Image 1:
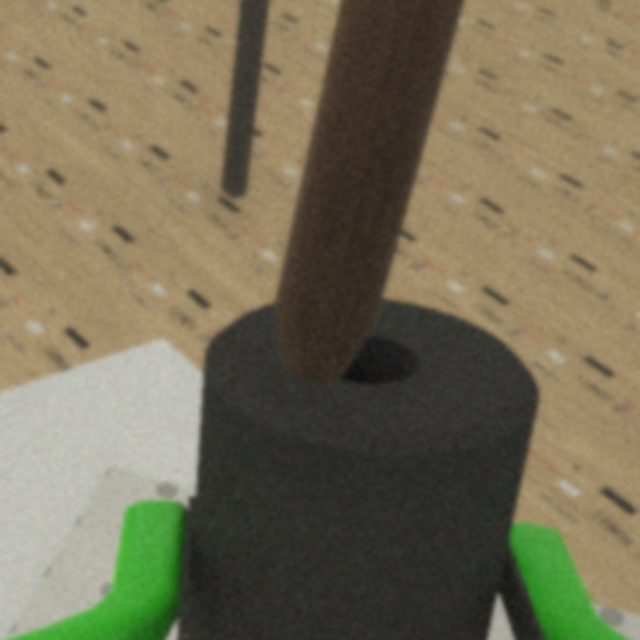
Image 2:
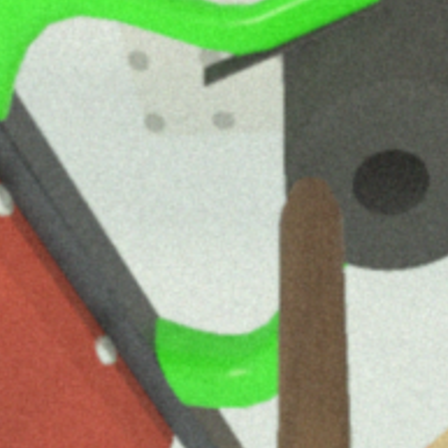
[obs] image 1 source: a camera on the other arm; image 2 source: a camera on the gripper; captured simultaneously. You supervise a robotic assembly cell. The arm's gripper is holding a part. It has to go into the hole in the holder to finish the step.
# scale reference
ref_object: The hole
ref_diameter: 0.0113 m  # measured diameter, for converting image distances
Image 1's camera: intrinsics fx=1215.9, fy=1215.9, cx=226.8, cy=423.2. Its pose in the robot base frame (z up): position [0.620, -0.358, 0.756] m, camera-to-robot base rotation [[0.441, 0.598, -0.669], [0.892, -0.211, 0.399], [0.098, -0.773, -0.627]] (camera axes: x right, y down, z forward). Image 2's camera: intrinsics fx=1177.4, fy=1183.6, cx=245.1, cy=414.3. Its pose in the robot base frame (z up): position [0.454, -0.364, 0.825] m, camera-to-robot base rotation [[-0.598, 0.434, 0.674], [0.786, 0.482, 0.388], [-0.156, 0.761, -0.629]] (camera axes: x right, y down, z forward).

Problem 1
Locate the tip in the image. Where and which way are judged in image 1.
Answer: [312, 363]

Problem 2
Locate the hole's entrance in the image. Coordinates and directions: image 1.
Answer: [362, 357]

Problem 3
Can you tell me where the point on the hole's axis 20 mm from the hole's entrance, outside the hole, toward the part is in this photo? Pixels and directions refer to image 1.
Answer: [388, 157]

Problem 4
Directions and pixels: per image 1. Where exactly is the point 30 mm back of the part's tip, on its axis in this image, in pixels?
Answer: [396, 23]

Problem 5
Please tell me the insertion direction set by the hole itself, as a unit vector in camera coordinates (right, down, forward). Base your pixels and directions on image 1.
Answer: [-0.07, 0.87, 0.49]

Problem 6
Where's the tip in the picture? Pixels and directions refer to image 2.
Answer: [310, 192]

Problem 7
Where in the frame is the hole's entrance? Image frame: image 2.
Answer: [391, 183]

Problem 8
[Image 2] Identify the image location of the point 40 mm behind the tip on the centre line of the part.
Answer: [313, 412]

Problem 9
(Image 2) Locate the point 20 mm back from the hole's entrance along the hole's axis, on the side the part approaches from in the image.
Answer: [401, 267]

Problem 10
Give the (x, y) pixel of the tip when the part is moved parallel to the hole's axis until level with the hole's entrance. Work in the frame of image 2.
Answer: [310, 176]

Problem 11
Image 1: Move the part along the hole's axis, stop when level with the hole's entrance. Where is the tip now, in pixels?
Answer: [307, 404]

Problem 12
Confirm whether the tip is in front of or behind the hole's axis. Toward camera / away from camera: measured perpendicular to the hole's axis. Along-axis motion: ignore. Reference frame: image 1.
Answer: in front

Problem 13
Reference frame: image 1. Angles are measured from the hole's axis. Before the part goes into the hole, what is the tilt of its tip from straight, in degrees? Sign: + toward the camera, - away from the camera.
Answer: -3°

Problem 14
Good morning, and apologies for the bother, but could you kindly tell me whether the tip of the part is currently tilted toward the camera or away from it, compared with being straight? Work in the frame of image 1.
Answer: Away

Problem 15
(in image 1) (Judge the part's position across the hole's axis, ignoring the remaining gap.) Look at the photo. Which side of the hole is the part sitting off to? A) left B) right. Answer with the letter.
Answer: A

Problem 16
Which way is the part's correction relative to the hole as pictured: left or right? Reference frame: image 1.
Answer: Right

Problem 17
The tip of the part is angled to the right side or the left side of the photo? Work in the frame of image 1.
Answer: It is angled to the left side.

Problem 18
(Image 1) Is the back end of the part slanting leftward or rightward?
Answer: It slants rightward.
